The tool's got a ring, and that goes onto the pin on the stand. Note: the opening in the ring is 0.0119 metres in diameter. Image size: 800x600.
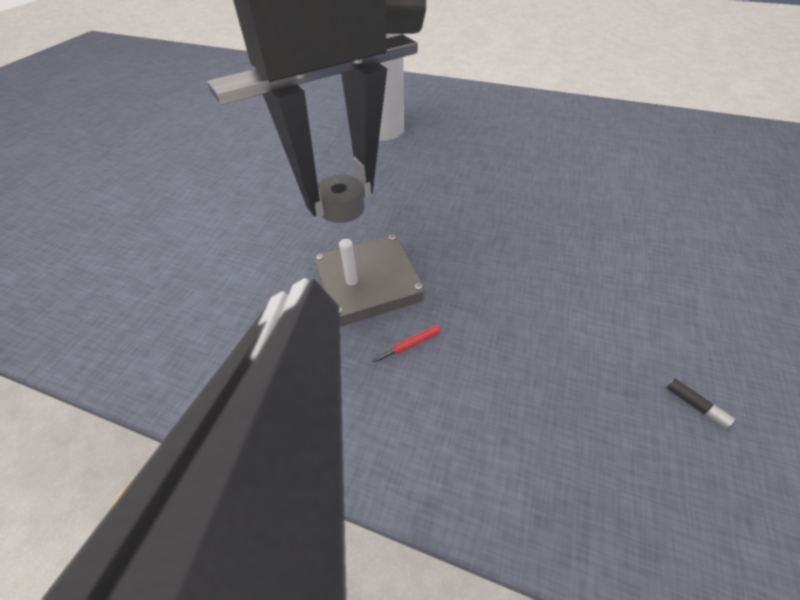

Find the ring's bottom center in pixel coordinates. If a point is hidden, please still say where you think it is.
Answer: (342, 208)
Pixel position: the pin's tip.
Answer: (345, 243)
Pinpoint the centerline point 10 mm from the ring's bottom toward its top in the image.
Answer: (340, 197)
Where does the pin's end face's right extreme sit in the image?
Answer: (351, 242)
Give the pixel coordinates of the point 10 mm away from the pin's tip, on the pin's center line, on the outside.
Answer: (344, 234)
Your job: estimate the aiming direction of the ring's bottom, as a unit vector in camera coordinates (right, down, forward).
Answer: [0.01, 0.62, 0.78]
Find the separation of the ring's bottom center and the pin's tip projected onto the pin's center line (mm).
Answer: 39
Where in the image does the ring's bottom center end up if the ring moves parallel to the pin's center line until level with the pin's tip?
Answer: (348, 246)
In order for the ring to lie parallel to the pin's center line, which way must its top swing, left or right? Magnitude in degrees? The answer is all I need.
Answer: 0 deg
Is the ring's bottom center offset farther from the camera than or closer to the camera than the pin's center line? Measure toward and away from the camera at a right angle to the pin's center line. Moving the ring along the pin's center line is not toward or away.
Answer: Closer
